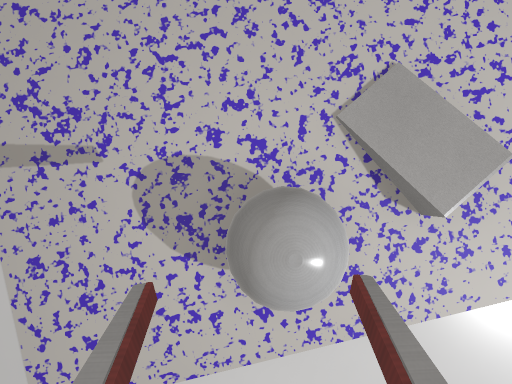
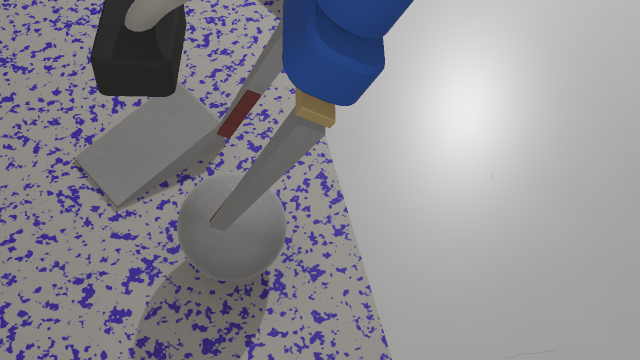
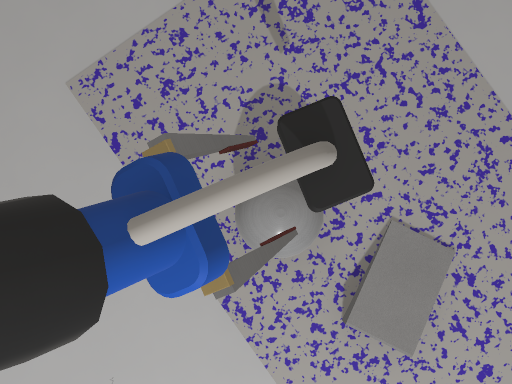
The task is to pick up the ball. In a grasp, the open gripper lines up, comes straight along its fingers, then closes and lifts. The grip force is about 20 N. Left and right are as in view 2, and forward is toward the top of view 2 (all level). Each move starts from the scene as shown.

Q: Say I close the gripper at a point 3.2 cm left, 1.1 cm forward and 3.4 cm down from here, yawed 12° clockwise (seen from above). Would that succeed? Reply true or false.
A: false

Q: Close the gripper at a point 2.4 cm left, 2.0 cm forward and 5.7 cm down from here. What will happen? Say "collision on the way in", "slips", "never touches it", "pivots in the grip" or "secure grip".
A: slips

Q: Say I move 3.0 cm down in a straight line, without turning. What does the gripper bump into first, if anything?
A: Nothing
